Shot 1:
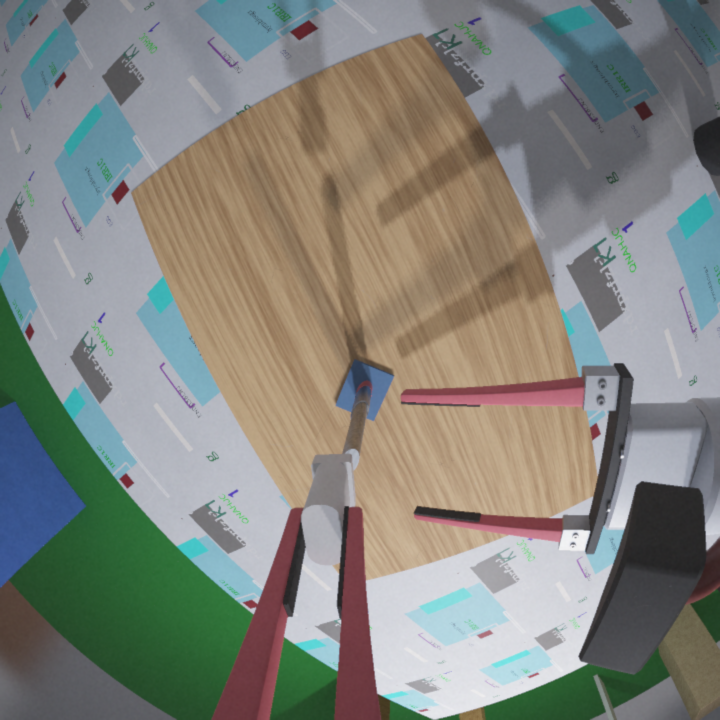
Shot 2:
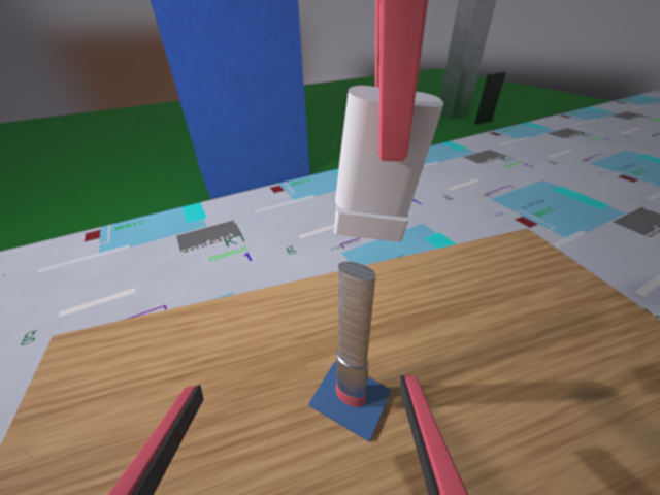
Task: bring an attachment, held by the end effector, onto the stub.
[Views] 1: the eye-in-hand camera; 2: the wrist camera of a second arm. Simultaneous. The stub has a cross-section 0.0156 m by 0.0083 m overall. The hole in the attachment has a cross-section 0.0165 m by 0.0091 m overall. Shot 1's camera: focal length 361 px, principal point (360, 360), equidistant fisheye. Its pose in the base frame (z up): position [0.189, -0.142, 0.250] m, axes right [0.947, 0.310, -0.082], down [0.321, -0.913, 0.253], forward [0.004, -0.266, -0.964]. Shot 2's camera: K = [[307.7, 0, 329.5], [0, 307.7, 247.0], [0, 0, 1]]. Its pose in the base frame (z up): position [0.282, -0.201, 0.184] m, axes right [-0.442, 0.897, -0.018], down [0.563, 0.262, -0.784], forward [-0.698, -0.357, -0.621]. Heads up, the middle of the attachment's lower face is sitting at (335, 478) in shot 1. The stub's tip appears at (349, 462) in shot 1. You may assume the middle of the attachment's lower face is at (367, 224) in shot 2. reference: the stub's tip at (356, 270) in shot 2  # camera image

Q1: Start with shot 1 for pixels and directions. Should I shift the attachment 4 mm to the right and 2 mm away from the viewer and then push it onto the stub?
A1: Not yet. Tilt the attachment's rear end 7 degrees away from the viewer, pivoting on its leading end. Twist it 26 degrees clockwise, as seen from its rear end. Then make that move, and guide it straight on.
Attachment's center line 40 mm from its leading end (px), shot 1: (324, 532)
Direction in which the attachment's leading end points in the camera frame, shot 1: [0.03, -0.14, 0.99]
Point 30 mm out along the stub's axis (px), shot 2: (360, 201)
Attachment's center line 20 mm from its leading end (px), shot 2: (378, 173)
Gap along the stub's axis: 19 mm
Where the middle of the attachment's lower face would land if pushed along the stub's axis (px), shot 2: (364, 264)
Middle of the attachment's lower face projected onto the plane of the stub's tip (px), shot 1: (341, 456)
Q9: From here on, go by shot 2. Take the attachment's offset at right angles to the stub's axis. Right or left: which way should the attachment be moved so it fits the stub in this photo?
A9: left
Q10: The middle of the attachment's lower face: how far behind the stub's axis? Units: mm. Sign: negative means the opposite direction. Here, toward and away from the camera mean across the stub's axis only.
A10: 4
